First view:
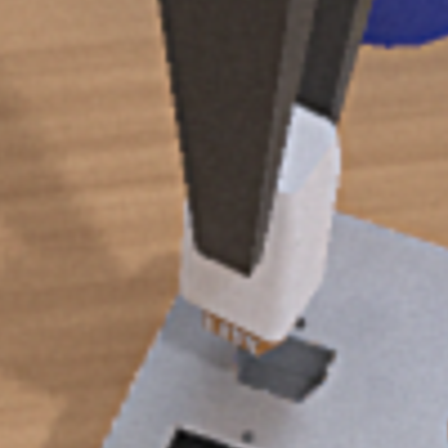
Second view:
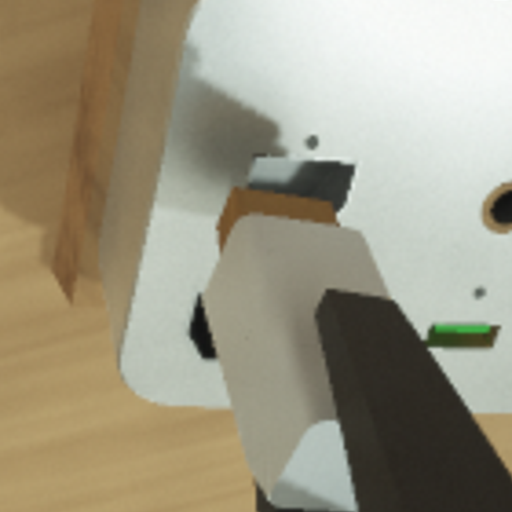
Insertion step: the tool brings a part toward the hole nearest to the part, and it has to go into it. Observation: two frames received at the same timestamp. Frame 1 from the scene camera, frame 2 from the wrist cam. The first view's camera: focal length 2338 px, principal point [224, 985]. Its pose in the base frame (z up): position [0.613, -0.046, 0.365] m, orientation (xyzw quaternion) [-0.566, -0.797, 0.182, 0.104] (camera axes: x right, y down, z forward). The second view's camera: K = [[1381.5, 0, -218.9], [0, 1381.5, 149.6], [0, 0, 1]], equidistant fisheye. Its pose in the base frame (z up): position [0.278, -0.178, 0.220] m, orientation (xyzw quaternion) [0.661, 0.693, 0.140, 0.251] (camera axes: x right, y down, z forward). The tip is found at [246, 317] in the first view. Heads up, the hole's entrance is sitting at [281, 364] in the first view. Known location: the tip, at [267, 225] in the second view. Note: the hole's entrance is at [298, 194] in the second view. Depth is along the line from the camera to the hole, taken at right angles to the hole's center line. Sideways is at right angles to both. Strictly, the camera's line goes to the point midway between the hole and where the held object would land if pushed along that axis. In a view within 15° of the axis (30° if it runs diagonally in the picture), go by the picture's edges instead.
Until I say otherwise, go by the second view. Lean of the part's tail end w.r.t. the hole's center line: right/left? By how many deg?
0°
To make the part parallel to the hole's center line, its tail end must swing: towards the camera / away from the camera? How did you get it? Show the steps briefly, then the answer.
Tip at [267, 225]
30 mm back along its center line: [324, 385]
If it were straight, that would be at [318, 375]
The difference has a component of 11.9 px away from the camera
At about 6.05 px/mm, that's 11.9 / 6.05 = 2.0 mm
Its tail end leans asin(2.0 / 30) = 4° that way, so its tip points towards the camera
=> towards
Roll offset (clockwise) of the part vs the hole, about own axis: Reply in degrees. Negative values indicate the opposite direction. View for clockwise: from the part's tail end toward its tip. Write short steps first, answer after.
Across its tip, its midline runs from [218, 218] to [314, 232]
Matched to the hole, that would run from [216, 223] to [316, 226]
So it's rolled about 8° clockwise
=> +8
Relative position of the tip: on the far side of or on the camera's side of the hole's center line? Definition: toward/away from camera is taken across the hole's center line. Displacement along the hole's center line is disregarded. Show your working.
The second view: tip at [267, 225], hole at [298, 194]
The first view: tip at [246, 317], hole at [281, 364]
Let g be the gap along the axis, d the offset away from the second view's camera, and s the offset to the right in the second view
s ≈ -5.5 mm
In the second view it looks 2.2 mm out along the axis: 0.61 g + 0.79 d + 0.02 s = 2.2
In the first view it looks 6.7 mm out along the axis: 0.61 g - 0.77 d + 0.2 s = 6.7
Solving: g = 8.3 mm, d = -3.5 mm
=> camera's side
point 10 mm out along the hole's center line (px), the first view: [285, 324]
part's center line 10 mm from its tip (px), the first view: [251, 279]
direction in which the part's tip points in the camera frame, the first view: [-0.06, 0.32, 0.95]
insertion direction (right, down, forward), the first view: [-0.04, 0.38, 0.92]
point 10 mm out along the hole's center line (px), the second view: [315, 236]
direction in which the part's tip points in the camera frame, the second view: [0.04, -0.58, 0.81]
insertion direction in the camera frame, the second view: [0.08, -0.53, 0.84]
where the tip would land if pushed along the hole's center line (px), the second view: [254, 190]
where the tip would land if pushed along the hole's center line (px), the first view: [244, 349]
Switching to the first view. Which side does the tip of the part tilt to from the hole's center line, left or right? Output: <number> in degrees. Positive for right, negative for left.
-1
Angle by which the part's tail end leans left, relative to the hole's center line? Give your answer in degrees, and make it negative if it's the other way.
-1
